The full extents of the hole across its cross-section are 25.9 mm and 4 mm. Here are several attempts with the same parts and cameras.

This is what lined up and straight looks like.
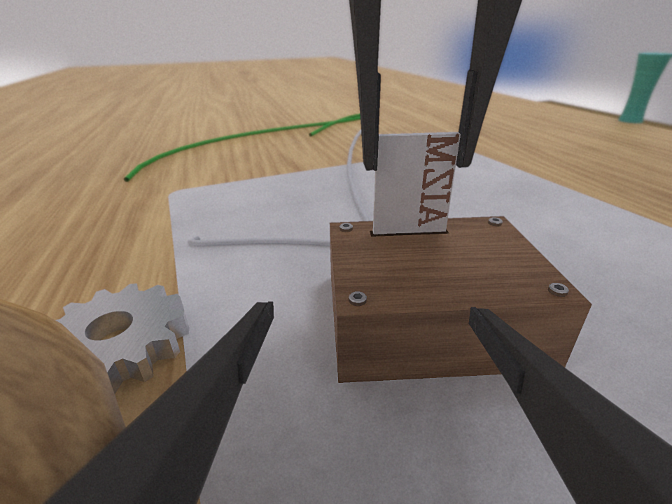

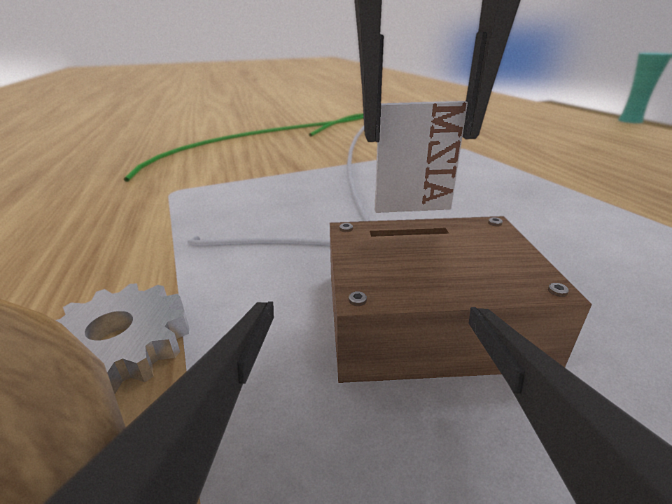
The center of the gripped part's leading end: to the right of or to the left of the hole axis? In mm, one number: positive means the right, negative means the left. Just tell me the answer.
0.5

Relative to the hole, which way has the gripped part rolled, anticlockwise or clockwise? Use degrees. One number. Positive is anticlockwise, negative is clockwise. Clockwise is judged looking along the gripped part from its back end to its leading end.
1.1

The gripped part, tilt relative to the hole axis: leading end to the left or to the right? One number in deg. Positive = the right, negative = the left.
0.0

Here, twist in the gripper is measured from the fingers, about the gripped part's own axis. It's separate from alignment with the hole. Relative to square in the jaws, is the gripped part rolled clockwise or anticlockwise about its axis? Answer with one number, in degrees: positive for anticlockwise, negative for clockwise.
1.1

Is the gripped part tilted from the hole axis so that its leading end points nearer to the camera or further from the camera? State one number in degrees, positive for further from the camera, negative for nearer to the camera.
0.0

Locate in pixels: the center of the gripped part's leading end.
[412, 210]

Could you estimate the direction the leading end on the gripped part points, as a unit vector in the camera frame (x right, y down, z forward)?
[0.02, 0.86, 0.52]

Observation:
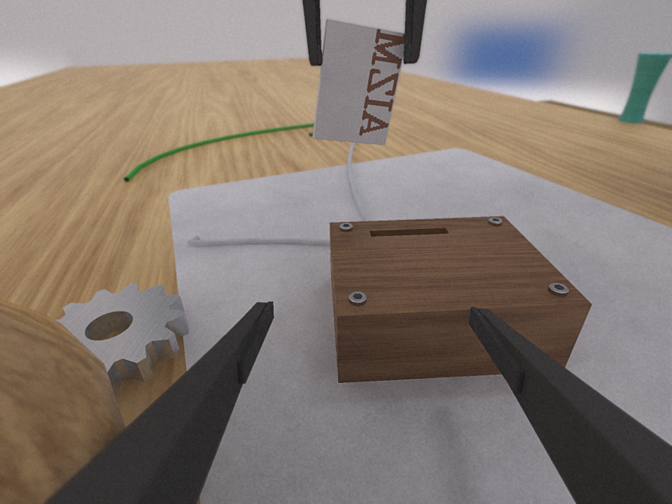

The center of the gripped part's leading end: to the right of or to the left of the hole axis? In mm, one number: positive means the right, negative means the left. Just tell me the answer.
-20.7

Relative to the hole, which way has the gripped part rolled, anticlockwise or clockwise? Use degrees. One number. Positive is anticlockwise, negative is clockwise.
11.9

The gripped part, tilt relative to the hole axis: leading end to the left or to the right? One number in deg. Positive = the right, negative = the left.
-8.9

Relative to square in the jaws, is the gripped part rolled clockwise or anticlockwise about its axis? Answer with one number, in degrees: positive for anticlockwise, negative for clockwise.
12.0

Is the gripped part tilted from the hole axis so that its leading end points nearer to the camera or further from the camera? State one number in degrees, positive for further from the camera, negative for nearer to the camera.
-3.5

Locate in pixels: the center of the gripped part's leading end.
[349, 141]

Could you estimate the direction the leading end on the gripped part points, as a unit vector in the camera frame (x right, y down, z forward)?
[-0.14, 0.87, 0.47]

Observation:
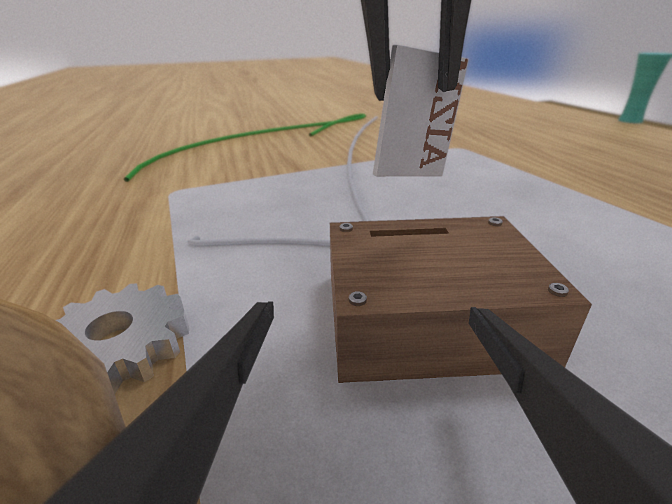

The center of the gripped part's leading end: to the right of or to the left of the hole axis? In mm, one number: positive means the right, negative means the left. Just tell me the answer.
-1.6

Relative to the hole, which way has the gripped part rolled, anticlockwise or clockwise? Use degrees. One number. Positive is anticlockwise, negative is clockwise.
24.4

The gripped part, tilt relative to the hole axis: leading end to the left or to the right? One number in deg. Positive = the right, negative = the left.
-5.7

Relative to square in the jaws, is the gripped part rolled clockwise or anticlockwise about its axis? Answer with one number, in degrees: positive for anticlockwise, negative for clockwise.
25.0

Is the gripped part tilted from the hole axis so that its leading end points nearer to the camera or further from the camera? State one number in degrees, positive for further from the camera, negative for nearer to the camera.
-8.5

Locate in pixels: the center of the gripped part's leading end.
[408, 175]

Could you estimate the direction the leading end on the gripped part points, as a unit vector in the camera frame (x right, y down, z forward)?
[-0.11, 0.91, 0.40]

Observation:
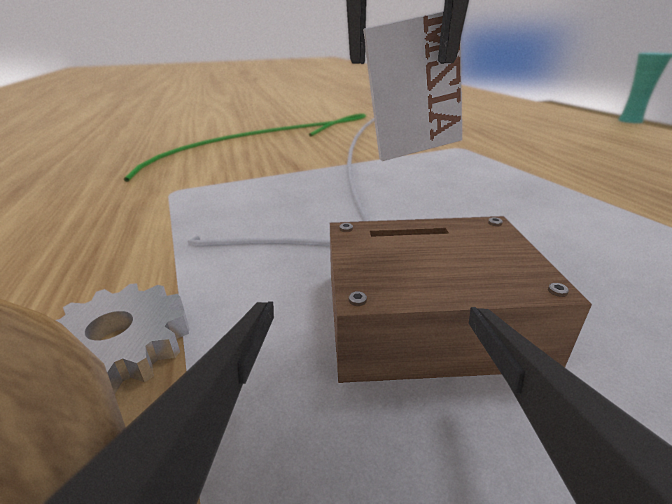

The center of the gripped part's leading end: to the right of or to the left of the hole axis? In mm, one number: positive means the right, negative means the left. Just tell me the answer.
1.2

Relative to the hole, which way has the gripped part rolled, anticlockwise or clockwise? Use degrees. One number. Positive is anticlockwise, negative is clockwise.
10.5

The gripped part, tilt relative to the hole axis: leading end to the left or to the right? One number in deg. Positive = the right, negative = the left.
9.4

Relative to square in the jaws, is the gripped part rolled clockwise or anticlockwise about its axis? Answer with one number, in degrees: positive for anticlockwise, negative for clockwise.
18.1

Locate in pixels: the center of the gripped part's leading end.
[421, 150]

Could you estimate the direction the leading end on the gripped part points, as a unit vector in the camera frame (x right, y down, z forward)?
[0.18, 0.84, 0.51]

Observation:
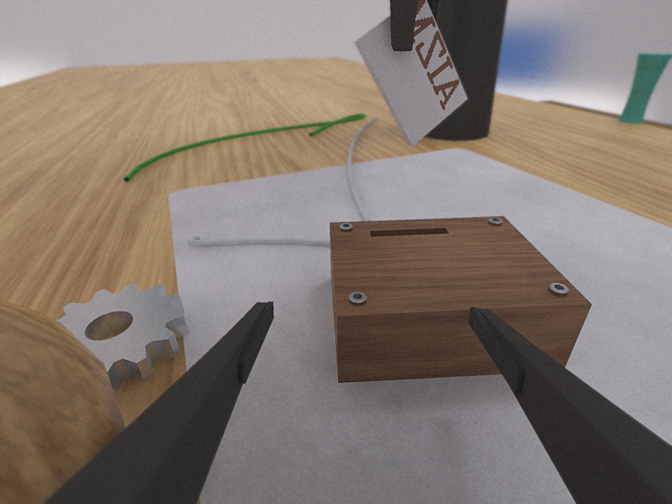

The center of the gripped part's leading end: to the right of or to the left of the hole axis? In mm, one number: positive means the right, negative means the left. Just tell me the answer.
5.4

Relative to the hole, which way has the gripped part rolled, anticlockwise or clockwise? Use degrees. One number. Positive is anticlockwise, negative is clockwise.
27.0

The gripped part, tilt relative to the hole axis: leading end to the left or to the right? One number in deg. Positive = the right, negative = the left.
30.1

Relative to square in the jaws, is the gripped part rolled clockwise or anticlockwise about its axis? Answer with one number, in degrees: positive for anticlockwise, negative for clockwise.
-29.6

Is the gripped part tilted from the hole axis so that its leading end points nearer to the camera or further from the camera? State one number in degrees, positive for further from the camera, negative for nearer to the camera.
8.3

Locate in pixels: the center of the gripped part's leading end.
[438, 122]

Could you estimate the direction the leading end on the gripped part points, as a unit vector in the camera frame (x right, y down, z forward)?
[0.53, 0.72, 0.44]

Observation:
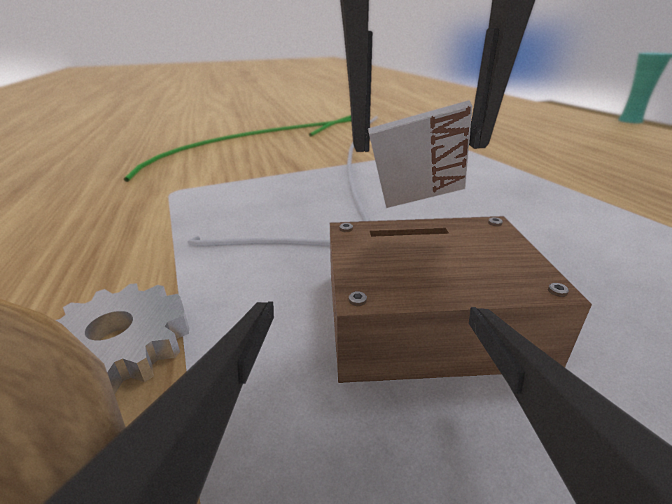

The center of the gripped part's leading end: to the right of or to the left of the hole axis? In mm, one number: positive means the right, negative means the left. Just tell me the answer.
3.6

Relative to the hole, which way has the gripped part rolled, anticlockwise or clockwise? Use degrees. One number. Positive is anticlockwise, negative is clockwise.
0.0

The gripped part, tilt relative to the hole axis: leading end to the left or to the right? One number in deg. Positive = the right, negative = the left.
6.4

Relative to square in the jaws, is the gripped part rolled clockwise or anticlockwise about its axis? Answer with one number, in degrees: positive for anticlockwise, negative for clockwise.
4.1

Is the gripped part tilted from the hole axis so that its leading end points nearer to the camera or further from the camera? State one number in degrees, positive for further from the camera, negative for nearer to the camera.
33.1

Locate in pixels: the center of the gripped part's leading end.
[424, 196]

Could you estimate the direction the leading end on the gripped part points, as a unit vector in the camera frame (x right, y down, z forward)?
[0.24, 0.45, 0.86]

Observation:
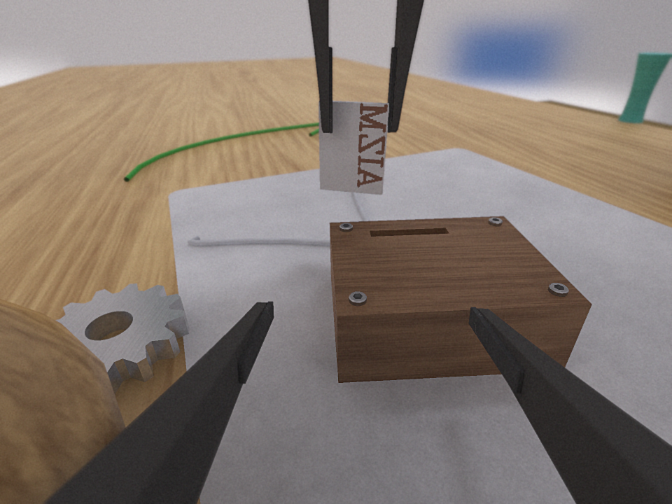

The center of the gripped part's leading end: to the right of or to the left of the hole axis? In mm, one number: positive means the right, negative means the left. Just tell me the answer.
-21.1

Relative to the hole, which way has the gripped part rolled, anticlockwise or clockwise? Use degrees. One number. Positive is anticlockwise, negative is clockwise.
-15.9

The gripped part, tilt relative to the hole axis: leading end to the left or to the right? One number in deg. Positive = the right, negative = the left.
-1.2

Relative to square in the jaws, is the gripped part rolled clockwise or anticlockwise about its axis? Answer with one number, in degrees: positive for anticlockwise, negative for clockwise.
-15.9

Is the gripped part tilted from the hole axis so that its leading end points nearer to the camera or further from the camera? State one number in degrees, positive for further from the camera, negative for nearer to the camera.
-0.6

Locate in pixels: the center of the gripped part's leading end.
[351, 191]

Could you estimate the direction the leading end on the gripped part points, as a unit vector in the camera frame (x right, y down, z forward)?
[-0.01, 0.86, 0.51]
